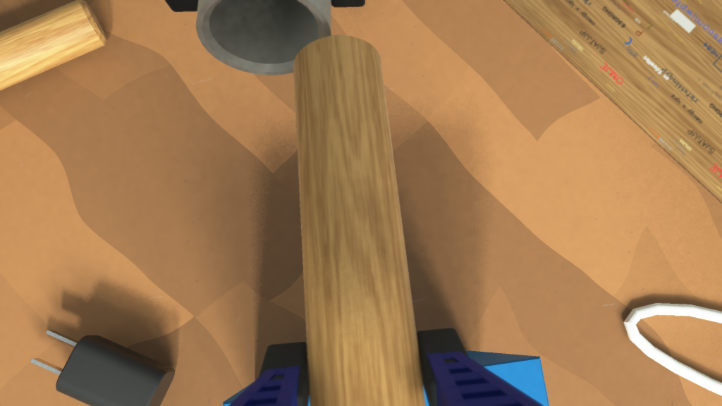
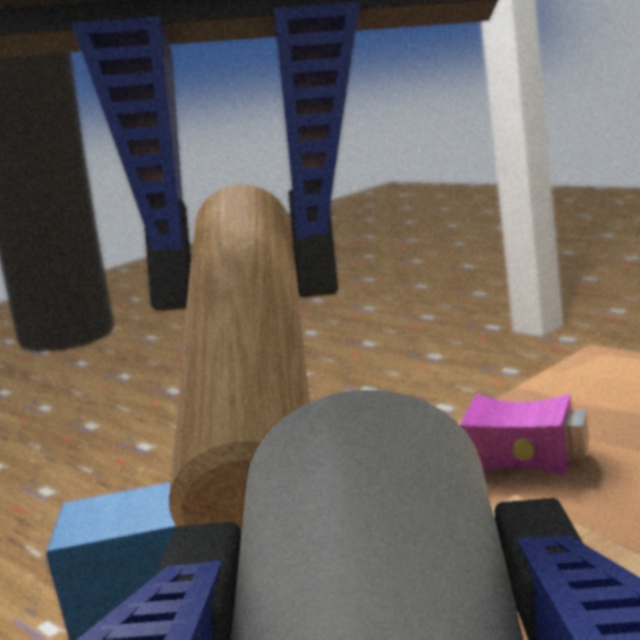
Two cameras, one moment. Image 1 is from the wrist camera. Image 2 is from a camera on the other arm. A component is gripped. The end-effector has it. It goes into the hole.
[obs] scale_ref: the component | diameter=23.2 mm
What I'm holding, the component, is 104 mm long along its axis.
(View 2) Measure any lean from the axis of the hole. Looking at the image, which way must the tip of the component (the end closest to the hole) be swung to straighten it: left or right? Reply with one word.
left

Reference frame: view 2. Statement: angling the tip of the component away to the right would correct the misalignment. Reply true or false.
false

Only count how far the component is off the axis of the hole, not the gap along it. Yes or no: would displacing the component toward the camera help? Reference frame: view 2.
Yes

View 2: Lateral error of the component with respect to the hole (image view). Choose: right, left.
Left
